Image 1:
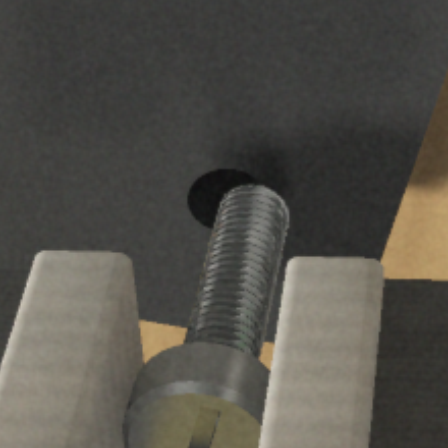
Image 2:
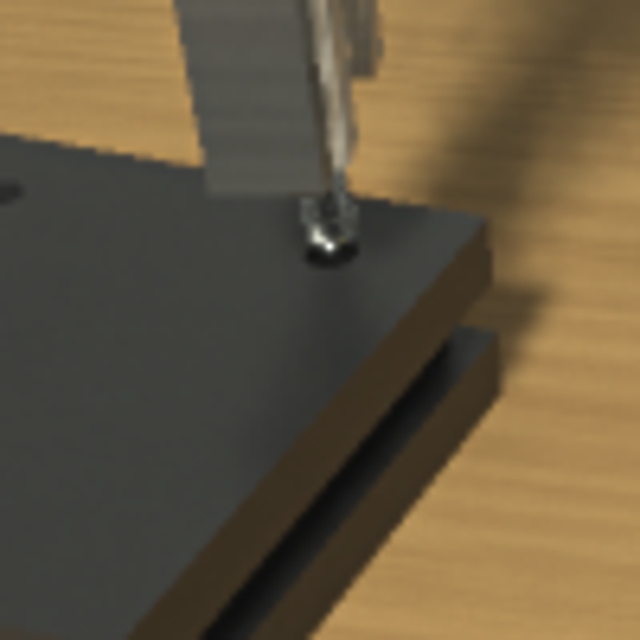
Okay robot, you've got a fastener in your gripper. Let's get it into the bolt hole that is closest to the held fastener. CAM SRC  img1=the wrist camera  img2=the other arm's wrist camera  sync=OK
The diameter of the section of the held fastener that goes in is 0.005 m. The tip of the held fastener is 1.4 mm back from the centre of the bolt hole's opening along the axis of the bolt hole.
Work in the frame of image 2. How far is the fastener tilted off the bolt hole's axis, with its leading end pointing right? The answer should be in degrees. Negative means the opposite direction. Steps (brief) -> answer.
Leading end at [332, 232]
10 mm back along its center line: [317, 152]
If it were straight, that would be at [322, 145]
The difference has a component of 5.5 px left
At about 10.11 px/mm, that's 5.5 / 10.11 = 0.5 mm
Its rear end leans asin(0.5 / 10) = 3° that way, so its leading end points right
So: +3

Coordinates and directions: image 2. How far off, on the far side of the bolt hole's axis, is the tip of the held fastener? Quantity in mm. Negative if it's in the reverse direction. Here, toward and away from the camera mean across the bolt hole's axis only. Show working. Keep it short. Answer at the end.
Image 2: leading end at [332, 232], bolt hole at [331, 254]
Image 1: leading end at [254, 211], bolt hole at [227, 200]
Let g be the gap along the axis, d the offset away from image 2's camera, and s the offset to the right in image 2
s ≈ 0.4 mm
In image 2 it looks 2.2 mm out along the axis: 0.86 g + 0.51 d = 2.2
In image 1 it looks 1.9 mm across the axis (right is positive): 0.95 d + 0.32 s = 1.9
Solving: g = 1.5 mm, d = 1.9 mm
So: +1.9

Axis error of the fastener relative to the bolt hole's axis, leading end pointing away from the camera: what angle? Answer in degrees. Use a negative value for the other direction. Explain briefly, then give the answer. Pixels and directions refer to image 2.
Leading end at [332, 232]
10 mm back along its center line: [317, 152]
If it were straight, that would be at [322, 145]
The difference has a component of 5.8 px closer to the camera
At about 4.82 px/mm, that's 5.8 / 4.82 = 1.2 mm
Its rear end leans asin(1.2 / 10) = 7° that way, so its leading end points farther from the camera
So: +7
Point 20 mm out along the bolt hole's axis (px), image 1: [222, 392]
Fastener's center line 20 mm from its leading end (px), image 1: [210, 401]
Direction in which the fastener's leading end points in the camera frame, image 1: [0.03, -0.60, 0.80]
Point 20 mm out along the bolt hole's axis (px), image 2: [309, 77]
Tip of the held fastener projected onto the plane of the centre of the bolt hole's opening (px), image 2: [334, 244]
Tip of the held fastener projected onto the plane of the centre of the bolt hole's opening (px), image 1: [254, 199]
